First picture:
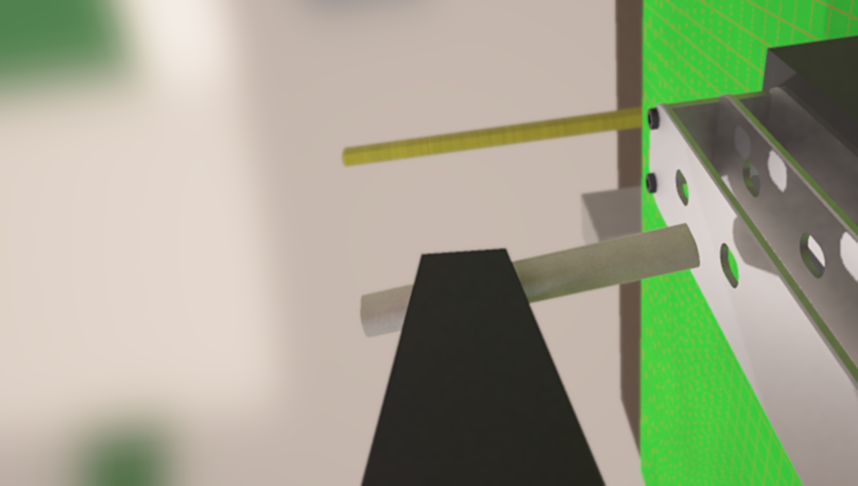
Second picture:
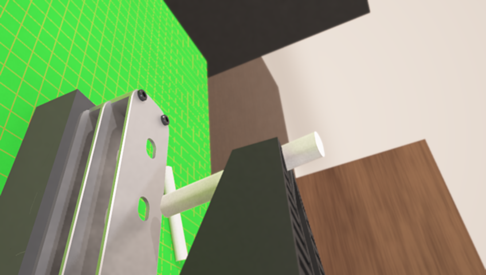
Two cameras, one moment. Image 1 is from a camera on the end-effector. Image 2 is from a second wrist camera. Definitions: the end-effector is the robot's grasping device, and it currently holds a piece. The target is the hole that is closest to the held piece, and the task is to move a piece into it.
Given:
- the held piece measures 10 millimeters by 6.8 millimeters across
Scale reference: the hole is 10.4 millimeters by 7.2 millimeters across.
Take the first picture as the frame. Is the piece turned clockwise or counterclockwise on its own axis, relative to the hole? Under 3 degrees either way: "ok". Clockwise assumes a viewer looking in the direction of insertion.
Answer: clockwise
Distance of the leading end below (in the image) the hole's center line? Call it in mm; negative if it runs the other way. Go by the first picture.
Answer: -5
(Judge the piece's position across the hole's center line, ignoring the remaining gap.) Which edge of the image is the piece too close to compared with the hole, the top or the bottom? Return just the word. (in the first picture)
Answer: top
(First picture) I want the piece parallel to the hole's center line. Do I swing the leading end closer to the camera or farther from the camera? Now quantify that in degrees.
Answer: farther, 4.2 degrees
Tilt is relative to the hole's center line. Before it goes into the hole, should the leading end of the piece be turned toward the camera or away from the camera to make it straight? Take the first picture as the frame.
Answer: away
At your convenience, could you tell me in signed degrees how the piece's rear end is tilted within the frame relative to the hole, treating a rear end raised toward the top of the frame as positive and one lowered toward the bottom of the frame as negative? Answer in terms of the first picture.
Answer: -5.5°
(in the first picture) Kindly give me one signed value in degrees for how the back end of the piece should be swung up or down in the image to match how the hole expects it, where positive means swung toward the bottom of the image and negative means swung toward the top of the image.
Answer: -5.5°
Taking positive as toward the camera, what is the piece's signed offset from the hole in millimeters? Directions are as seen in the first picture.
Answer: +2 mm
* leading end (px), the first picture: [691, 244]
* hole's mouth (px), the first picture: [729, 265]
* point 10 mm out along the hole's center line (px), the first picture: [677, 271]
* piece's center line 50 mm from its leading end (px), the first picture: [446, 298]
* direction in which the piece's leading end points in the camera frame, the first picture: [0.96, -0.22, -0.14]
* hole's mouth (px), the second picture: [143, 208]
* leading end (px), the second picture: [166, 206]
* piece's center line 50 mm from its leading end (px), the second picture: [274, 162]
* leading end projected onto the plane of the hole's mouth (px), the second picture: [151, 210]
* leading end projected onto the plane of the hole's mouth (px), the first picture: [728, 240]
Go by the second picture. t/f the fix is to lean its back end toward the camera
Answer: false
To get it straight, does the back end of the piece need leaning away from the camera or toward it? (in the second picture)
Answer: Away from the camera
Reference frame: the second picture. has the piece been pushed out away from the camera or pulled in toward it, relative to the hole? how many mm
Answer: pushed out away from the camera, 5 mm
